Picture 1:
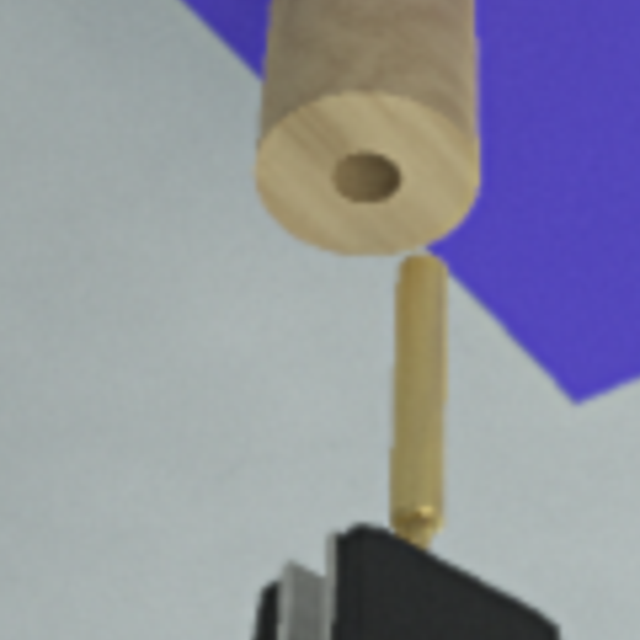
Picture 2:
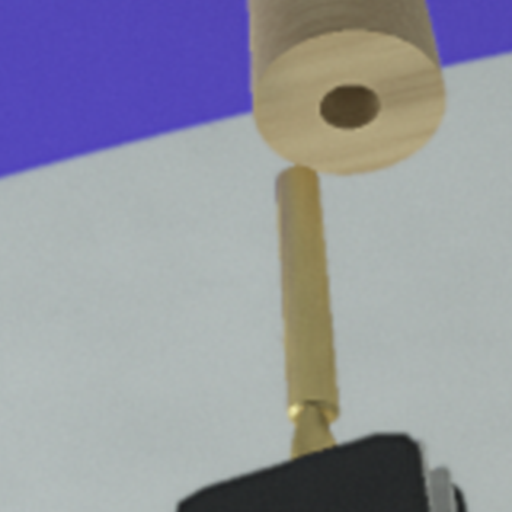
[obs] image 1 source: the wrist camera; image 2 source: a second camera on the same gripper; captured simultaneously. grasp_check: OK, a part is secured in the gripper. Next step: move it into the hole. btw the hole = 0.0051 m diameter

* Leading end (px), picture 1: (422, 267)
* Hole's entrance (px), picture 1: (366, 178)
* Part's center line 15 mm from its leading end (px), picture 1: (418, 427)
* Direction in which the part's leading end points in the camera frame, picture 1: [0.02, -0.84, 0.54]
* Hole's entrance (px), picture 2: (350, 107)
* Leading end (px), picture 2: (297, 178)
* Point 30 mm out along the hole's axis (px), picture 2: (385, 410)
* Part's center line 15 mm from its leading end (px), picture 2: (307, 323)
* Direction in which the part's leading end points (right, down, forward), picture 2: [-0.01, -0.81, 0.59]
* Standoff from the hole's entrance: 6 mm
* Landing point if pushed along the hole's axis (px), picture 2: (293, 131)
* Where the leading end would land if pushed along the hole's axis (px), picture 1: (422, 214)

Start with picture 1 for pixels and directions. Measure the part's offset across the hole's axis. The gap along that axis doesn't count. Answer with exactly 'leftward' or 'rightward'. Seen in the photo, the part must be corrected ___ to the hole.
leftward

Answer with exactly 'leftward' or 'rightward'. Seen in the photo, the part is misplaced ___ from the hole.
rightward

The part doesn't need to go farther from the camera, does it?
No, it doesn't.

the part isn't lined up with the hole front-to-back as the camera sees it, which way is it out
back, away from the camera

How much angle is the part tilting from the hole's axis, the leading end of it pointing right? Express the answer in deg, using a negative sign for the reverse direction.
1

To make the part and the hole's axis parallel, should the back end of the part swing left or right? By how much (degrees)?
Right, 1 deg

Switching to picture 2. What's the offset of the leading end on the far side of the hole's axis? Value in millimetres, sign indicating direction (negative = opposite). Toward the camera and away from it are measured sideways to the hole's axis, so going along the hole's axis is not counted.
2
